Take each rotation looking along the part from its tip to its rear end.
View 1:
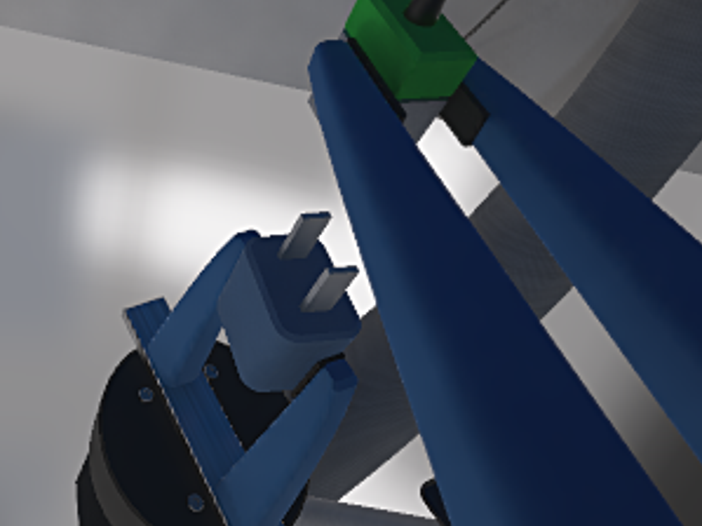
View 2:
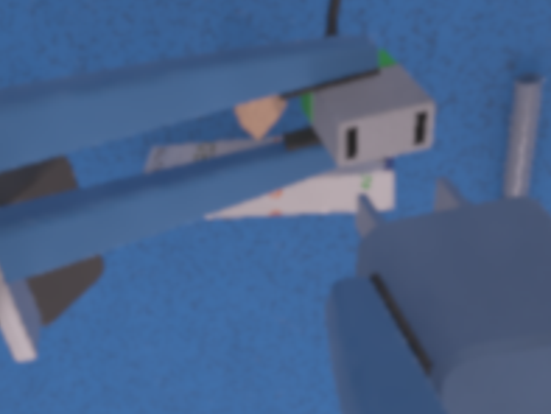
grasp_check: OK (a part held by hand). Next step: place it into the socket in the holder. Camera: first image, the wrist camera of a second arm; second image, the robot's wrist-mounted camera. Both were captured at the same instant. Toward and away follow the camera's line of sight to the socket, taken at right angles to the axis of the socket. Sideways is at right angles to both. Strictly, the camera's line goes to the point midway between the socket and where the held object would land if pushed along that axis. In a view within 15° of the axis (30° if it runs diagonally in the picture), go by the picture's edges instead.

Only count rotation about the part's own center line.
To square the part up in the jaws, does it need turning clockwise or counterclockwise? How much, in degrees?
Counterclockwise, 13°
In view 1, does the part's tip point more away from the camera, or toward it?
Toward
